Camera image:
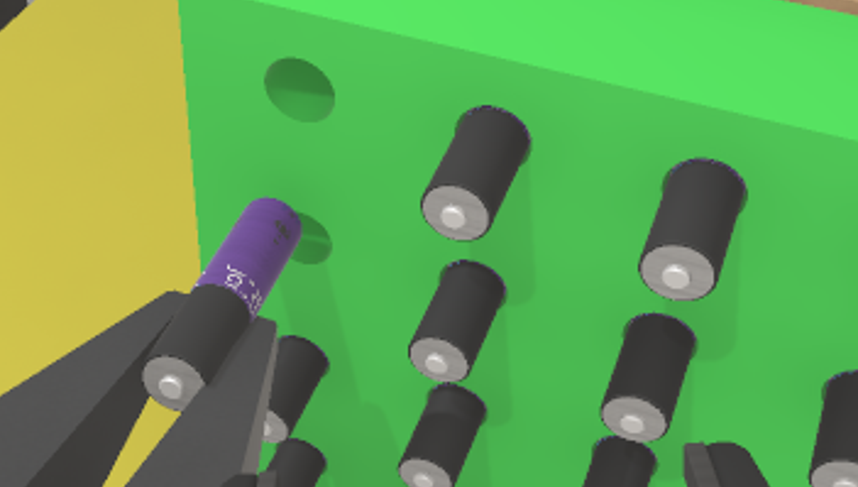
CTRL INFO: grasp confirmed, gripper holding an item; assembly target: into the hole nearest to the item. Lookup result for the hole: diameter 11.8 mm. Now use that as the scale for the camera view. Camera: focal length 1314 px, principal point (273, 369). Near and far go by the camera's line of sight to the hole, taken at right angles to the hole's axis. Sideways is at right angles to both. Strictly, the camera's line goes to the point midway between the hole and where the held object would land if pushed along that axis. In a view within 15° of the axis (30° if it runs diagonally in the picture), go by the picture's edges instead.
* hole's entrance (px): (300, 238)
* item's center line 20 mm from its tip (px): (231, 290)
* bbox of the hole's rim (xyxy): [268, 211, 331, 264]
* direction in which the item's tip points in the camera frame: [0.32, -0.59, 0.74]
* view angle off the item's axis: 36.8°
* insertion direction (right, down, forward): [0.40, -0.70, 0.60]
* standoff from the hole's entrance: 5.8 mm
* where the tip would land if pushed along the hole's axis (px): (286, 202)
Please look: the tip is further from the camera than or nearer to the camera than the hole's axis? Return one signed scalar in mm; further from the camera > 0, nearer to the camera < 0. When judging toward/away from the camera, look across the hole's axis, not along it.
-5.7
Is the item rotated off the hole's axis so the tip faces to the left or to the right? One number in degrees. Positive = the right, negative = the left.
-0.6
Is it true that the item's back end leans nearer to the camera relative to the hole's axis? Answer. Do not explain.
yes
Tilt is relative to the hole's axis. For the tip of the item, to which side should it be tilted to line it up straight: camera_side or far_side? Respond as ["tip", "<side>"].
["tip", "camera_side"]
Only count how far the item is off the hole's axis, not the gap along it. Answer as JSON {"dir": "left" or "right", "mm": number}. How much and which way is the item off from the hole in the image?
{"dir": "left", "mm": 5.2}
